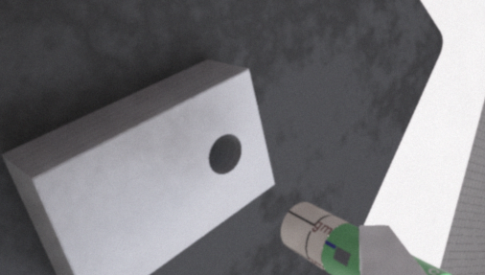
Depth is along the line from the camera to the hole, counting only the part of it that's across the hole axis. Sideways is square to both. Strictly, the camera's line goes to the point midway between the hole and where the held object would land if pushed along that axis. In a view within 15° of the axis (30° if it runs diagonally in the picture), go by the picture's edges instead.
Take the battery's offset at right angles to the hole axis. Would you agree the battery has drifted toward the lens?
Yes

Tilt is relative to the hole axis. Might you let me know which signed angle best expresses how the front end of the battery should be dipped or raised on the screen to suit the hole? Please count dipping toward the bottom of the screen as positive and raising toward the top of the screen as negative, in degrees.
+2°

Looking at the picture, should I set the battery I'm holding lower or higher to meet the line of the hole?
higher

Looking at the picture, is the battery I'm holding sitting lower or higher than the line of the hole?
lower

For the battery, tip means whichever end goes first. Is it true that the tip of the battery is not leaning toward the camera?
Yes

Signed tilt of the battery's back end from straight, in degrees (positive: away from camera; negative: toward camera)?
-5°

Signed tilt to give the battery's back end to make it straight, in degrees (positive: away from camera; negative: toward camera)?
+5°
